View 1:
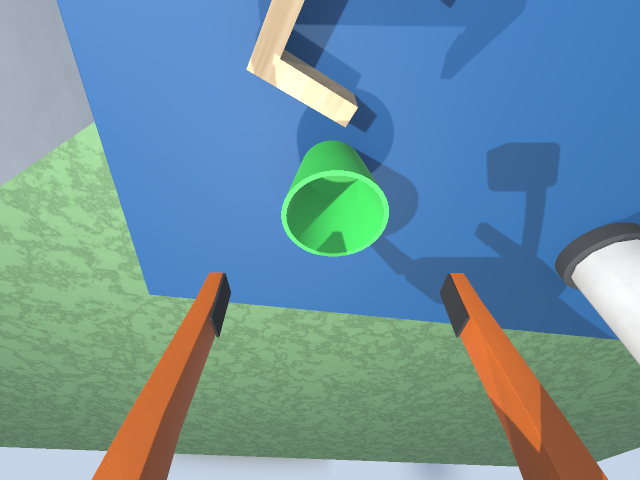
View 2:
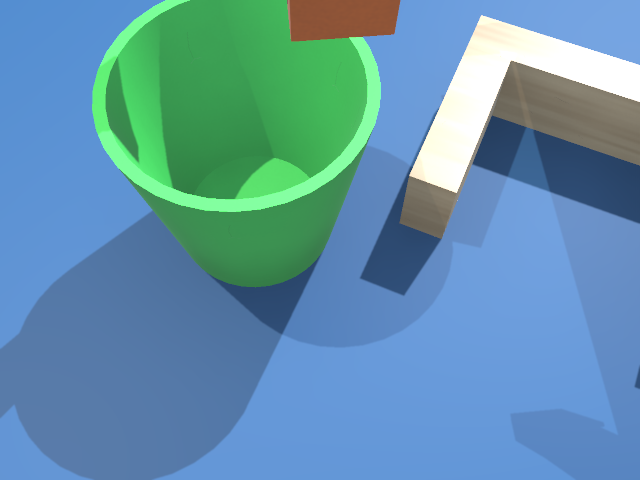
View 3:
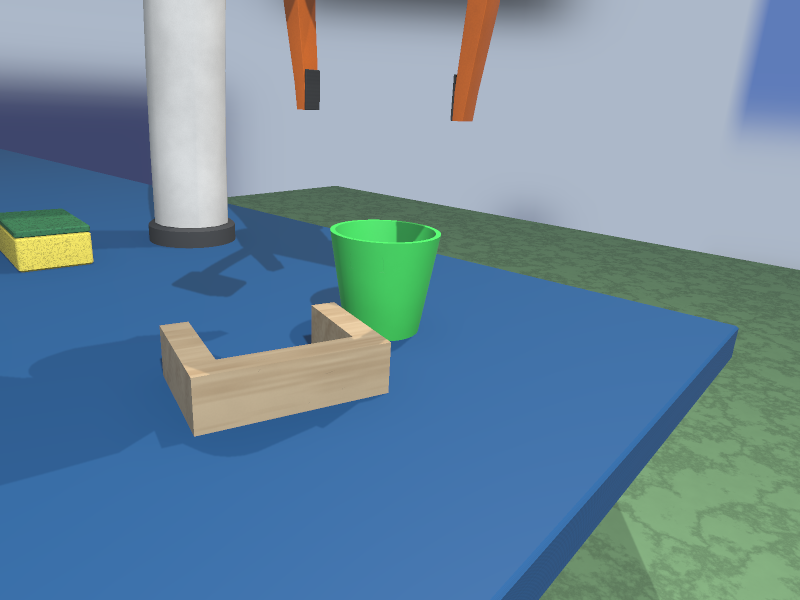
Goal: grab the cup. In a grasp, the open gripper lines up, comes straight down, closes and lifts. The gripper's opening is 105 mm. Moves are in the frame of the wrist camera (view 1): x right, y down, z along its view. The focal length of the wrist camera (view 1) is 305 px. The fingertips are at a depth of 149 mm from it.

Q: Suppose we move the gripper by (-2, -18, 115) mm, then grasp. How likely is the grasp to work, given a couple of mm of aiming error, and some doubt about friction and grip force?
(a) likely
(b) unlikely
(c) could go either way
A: b

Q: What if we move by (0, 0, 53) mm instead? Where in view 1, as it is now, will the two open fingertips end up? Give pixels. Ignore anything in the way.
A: (252, 271) and (411, 271)

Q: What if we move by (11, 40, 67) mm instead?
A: (273, 326) and (421, 326)

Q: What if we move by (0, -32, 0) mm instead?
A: (228, 216) and (443, 217)

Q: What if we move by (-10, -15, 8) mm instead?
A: (212, 251) and (417, 252)

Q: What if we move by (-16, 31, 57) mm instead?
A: (230, 316) and (385, 316)

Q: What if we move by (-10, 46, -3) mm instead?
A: (206, 381) and (425, 380)

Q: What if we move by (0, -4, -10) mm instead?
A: (222, 277) and (451, 277)

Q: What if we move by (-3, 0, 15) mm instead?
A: (232, 278) and (427, 279)
